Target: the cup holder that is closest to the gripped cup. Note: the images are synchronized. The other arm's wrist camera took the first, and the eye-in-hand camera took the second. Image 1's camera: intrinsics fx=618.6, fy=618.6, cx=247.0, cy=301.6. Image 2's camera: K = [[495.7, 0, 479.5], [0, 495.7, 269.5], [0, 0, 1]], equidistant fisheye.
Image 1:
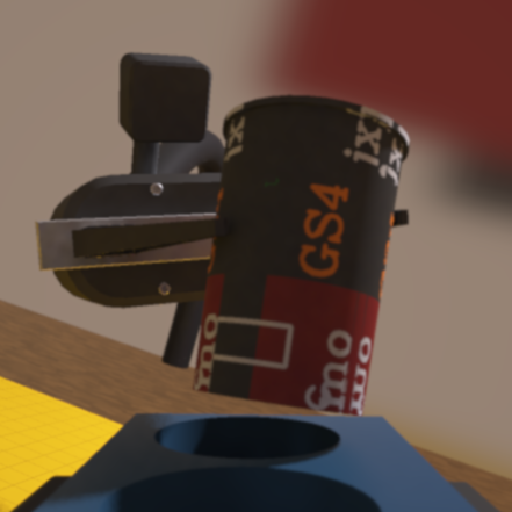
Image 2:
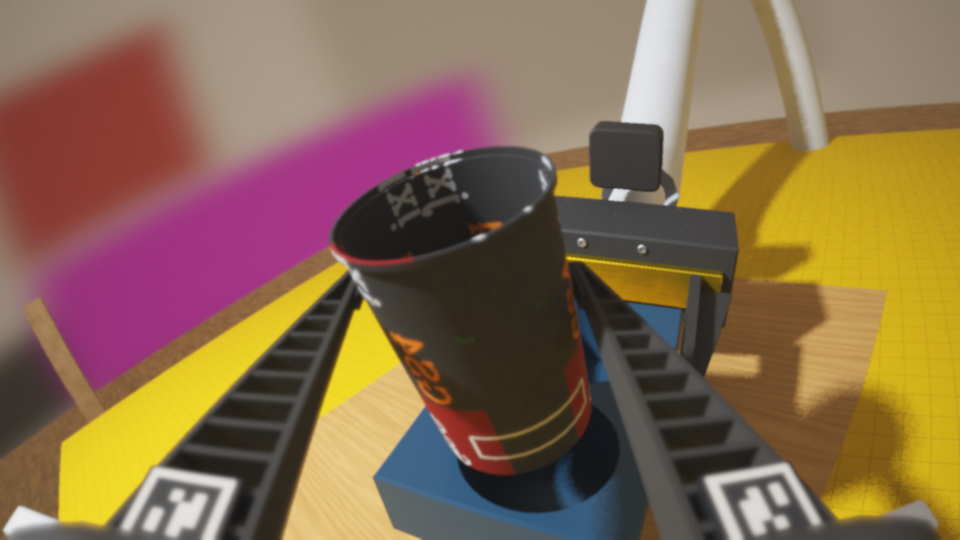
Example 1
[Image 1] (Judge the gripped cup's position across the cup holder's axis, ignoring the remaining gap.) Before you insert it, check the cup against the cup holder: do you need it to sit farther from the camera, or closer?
Farther
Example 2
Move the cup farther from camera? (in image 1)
Yes
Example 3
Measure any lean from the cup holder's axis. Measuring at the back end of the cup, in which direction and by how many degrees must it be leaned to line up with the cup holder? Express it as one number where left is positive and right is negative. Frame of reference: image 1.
+8°
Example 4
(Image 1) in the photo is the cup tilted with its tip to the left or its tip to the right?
left
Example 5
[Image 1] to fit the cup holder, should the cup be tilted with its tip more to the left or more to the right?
right
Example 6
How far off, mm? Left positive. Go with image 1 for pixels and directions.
-8.4 mm
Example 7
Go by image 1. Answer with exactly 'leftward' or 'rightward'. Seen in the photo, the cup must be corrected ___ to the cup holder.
leftward
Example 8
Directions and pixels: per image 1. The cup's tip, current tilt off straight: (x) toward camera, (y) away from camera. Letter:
x
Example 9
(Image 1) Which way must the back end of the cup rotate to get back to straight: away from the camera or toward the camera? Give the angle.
Toward the camera, 8°
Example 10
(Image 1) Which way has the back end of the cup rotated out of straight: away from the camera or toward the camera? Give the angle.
Away from the camera, 8°
